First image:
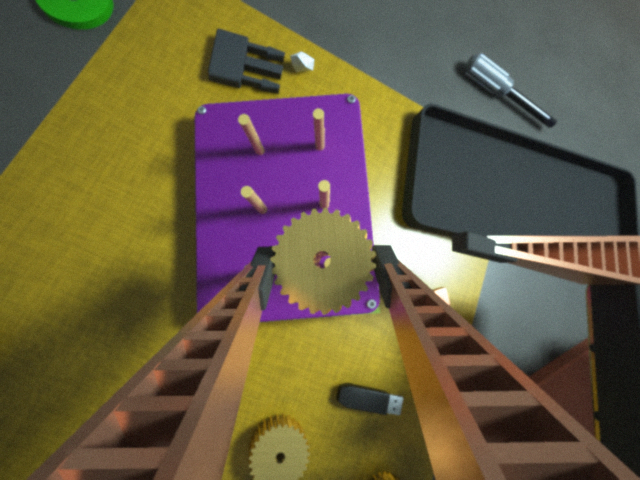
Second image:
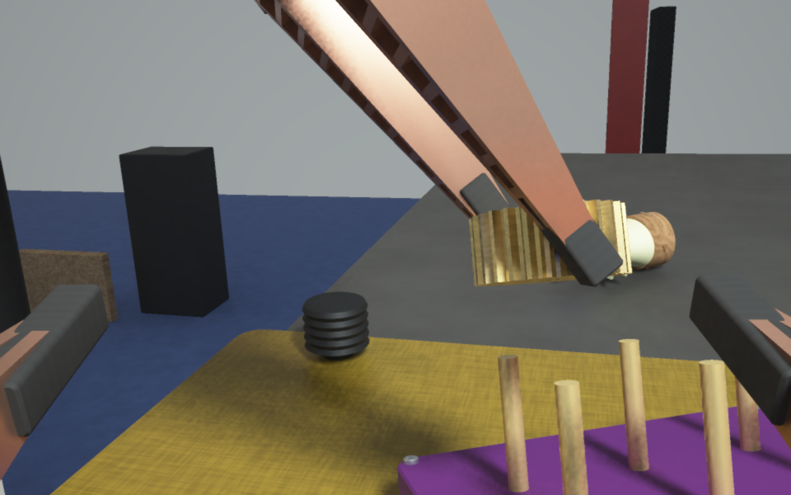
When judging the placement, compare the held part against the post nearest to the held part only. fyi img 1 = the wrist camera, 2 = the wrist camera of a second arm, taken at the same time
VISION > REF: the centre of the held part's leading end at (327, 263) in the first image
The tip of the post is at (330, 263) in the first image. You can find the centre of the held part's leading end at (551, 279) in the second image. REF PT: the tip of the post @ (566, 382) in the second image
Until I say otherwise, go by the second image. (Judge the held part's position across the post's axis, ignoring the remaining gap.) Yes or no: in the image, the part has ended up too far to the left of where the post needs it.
Yes

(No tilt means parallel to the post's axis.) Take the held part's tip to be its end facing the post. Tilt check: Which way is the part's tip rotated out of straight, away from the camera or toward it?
The tip is rotated 7° toward the camera.

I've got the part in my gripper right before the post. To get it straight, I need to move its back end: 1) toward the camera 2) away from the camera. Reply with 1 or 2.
1
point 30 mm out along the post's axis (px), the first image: (331, 260)
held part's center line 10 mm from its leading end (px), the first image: (324, 261)
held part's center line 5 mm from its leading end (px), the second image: (549, 259)
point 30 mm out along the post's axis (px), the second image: (556, 259)
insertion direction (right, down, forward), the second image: [0.09, 1.00, 0.03]
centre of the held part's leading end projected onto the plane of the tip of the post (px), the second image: (560, 381)
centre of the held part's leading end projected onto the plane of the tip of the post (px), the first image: (326, 265)
